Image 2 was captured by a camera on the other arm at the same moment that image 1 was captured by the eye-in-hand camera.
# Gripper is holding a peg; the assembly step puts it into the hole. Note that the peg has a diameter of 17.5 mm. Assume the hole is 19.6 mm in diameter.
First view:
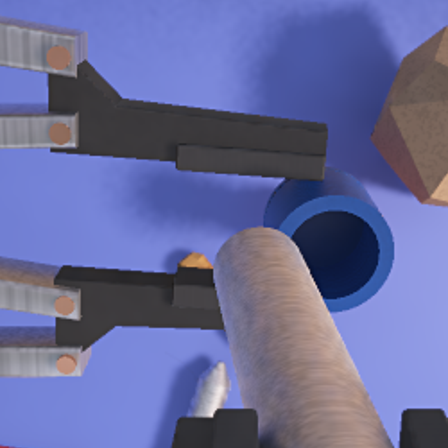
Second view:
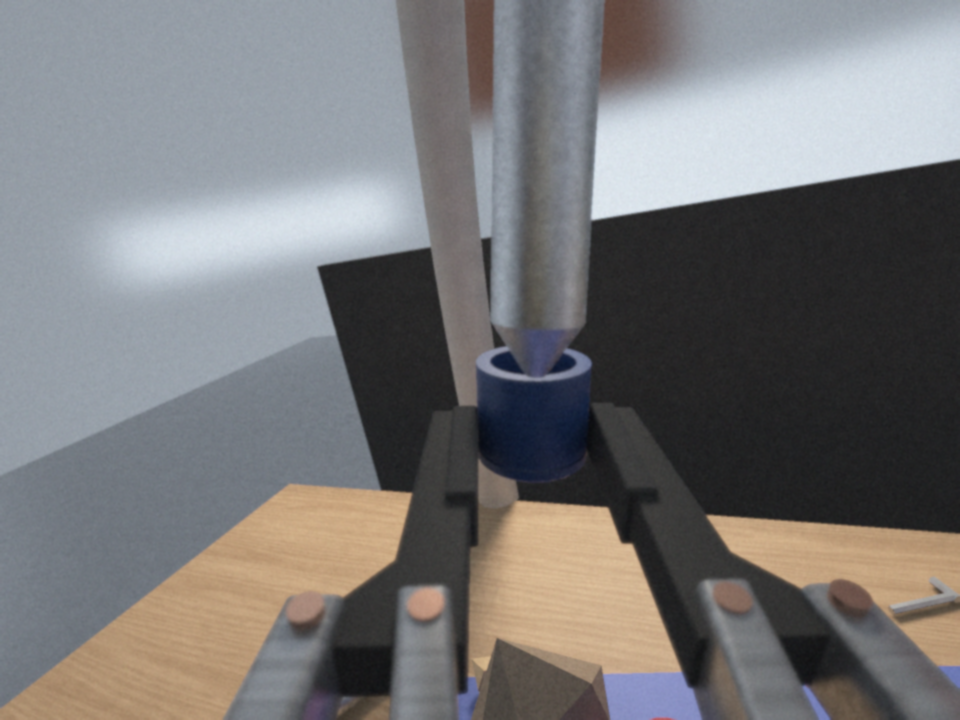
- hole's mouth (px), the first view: [333, 255]
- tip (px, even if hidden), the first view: [251, 250]
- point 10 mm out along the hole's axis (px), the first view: [340, 273]
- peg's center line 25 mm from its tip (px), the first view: [268, 301]
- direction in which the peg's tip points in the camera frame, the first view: [-0.14, -0.46, 0.88]
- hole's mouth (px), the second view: [533, 360]
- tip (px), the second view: [535, 375]
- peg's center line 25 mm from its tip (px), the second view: [540, 241]
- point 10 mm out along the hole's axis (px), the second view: [533, 317]
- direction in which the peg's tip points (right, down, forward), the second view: [-0.01, 0.97, 0.25]
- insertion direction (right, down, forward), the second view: [0.01, 0.95, 0.31]
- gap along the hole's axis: 3 mm
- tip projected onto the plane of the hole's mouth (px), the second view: [535, 388]
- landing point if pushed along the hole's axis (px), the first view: [250, 245]
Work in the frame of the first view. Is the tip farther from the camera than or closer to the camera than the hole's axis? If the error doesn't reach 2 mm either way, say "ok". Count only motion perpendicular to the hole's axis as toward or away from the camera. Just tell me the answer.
closer
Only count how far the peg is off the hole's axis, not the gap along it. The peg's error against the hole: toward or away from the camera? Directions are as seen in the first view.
Toward
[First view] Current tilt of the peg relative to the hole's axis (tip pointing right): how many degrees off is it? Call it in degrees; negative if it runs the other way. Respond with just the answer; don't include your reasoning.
-3
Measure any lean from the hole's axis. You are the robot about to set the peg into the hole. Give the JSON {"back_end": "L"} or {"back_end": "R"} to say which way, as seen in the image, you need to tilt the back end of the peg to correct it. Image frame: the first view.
{"back_end": "L"}
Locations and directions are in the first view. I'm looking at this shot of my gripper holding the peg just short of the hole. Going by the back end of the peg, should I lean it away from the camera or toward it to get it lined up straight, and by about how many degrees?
Toward the camera, 3°
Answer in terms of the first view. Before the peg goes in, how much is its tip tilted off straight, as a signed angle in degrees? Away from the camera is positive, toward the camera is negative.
-3°
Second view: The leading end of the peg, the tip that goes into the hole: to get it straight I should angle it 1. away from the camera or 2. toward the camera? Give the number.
1
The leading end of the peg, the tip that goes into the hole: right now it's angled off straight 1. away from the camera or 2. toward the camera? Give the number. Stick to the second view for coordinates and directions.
2
